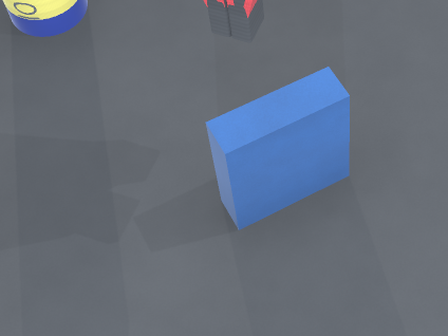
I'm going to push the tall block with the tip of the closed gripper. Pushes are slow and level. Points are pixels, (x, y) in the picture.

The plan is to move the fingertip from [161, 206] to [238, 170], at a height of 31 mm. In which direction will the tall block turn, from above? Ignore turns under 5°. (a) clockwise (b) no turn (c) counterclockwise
b
